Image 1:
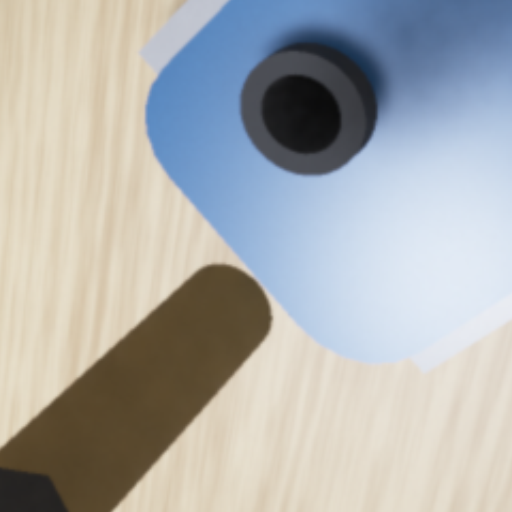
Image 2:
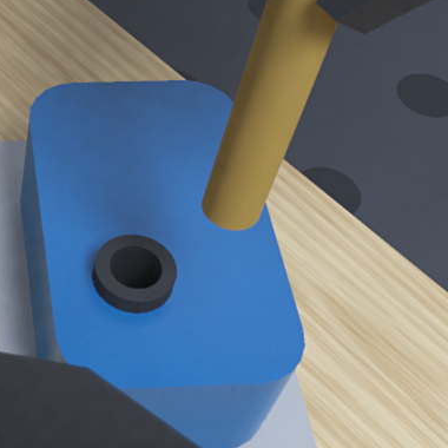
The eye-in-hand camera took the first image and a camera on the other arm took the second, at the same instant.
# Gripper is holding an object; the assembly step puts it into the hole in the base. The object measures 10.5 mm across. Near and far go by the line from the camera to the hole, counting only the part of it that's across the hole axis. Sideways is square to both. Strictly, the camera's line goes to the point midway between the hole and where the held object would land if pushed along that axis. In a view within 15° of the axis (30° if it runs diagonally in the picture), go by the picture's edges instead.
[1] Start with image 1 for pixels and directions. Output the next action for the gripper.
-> Shift the object 4 mm left and 13 mm toward the top of the picture. Then slide it straight in.
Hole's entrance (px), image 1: x=300, y=114
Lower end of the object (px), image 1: x=228, y=307
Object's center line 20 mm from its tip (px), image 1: x=145, y=390
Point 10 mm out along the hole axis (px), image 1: x=269, y=138
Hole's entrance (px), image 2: x=135, y=267
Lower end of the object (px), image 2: x=230, y=207
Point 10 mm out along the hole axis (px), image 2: x=144, y=238
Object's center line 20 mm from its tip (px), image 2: x=259, y=129
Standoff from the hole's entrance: 29 mm
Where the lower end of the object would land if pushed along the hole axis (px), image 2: x=196, y=295
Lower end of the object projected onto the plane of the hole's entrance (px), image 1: x=322, y=212
